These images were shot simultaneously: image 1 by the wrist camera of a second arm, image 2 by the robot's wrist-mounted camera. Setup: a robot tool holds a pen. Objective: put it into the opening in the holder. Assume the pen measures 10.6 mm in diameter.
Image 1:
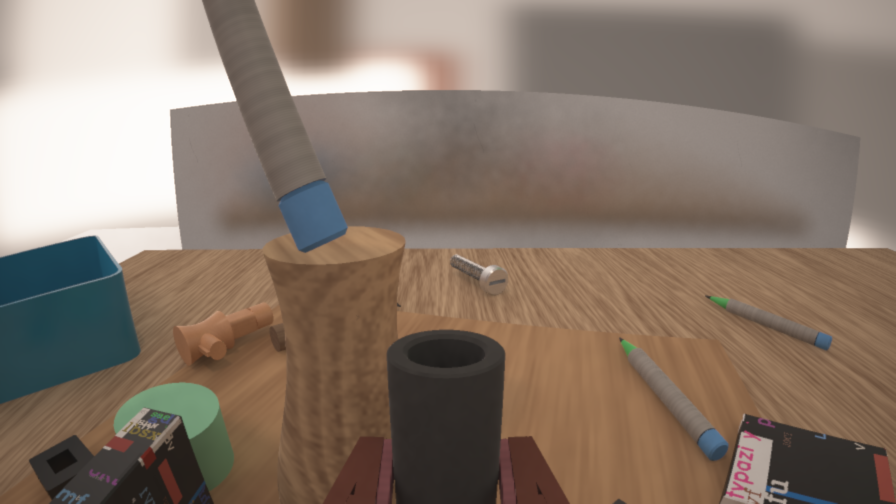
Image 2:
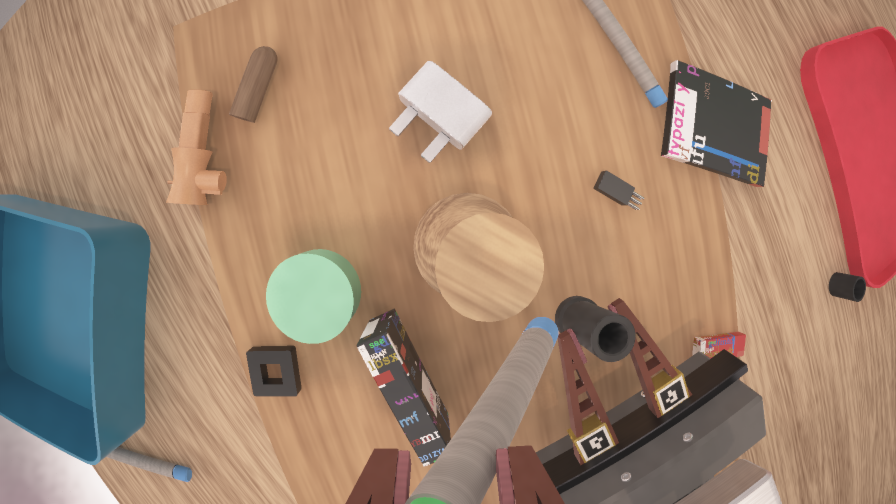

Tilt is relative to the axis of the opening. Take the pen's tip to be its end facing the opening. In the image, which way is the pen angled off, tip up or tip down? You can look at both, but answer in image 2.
Tip up

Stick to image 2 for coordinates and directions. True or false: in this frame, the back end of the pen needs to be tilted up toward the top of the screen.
True

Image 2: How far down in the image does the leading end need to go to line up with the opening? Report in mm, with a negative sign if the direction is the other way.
6.2

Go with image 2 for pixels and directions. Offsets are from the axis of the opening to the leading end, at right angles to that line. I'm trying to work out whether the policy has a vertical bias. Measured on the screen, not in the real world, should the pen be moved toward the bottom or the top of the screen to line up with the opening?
Bottom

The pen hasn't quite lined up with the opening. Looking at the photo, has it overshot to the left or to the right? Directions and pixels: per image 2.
It has overshot to the left.
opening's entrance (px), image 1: (445, 349)
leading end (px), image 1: (325, 243)
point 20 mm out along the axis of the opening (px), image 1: (445, 218)
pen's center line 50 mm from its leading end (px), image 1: (236, 23)
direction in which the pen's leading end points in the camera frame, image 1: [0.40, 0.91, 0.14]
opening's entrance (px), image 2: (613, 338)
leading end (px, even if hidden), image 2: (543, 331)
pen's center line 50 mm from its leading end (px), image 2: (503, 403)
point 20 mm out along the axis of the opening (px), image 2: (634, 350)
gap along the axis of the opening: 13.0 mm
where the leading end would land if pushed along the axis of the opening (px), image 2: (535, 324)
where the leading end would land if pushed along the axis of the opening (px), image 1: (329, 307)
